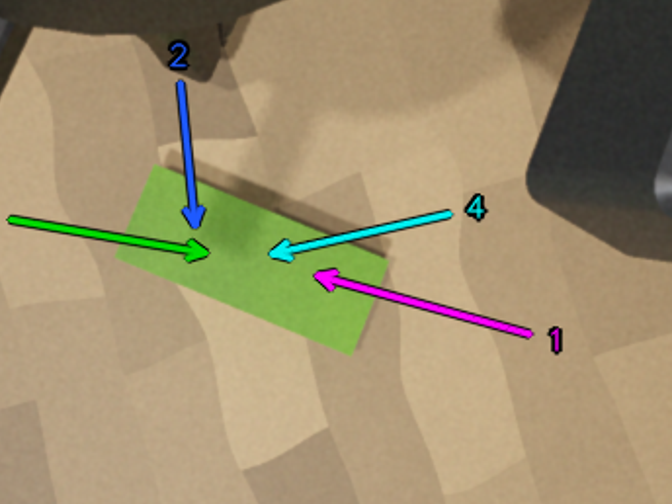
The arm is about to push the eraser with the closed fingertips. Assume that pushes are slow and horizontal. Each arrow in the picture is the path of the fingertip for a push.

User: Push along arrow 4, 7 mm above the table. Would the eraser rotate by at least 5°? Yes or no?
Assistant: Yes
